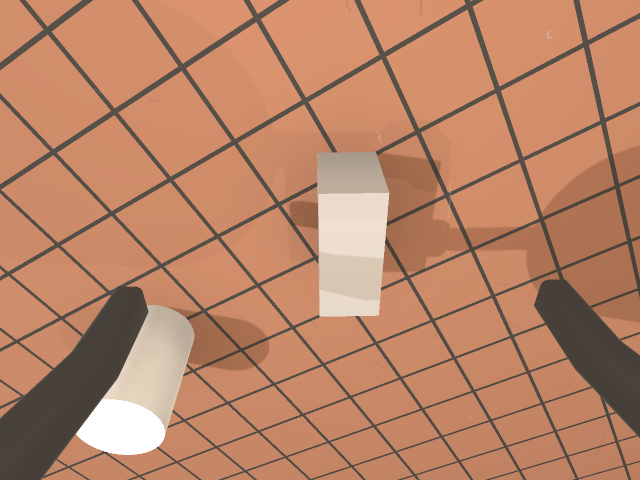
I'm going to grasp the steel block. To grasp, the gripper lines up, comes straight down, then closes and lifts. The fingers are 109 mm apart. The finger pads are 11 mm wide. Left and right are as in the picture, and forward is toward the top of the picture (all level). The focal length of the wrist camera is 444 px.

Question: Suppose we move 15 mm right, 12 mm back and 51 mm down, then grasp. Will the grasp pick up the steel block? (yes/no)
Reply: yes

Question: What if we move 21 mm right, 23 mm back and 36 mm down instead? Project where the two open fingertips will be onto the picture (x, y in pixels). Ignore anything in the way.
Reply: [244, 284] and [535, 279]

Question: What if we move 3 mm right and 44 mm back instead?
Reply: [182, 403] and [510, 396]

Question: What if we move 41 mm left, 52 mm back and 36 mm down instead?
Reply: [99, 342] and [366, 338]

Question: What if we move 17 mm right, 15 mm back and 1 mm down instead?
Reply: [215, 336] and [577, 330]
